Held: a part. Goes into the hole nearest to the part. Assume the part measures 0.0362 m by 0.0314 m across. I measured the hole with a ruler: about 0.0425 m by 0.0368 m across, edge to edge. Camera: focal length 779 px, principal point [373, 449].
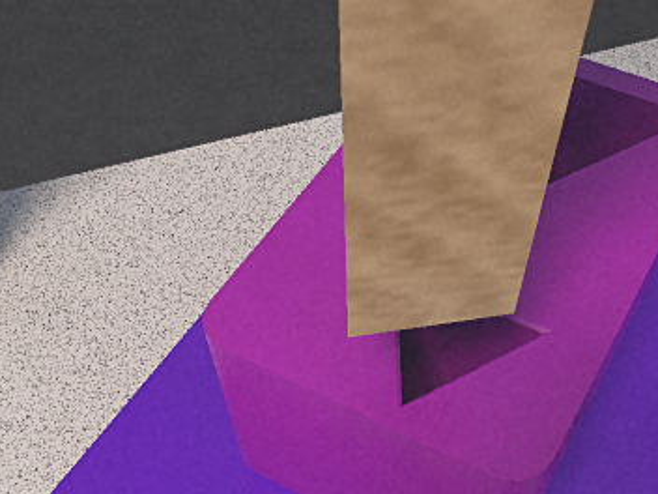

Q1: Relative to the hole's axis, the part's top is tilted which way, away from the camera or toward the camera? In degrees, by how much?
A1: Away, 1°
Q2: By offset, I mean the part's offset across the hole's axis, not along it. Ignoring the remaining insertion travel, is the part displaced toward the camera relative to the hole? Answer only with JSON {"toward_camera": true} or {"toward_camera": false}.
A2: {"toward_camera": true}
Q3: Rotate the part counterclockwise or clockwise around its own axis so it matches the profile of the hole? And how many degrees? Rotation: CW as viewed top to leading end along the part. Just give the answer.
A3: Counterclockwise, 20°
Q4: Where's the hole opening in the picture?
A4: [447, 332]
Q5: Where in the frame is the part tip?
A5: [421, 288]
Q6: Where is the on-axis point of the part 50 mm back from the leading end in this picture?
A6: [440, 79]
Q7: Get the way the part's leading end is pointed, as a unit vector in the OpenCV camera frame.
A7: [-0.01, 0.51, 0.86]
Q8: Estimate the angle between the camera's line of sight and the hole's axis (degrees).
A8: 38°
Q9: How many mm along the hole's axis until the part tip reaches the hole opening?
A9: 26 mm
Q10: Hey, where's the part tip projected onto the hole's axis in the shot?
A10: [457, 260]
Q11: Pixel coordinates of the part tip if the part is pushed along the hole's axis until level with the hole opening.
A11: [415, 358]
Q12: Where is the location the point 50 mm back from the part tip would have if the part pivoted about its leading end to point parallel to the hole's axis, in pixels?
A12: [437, 83]
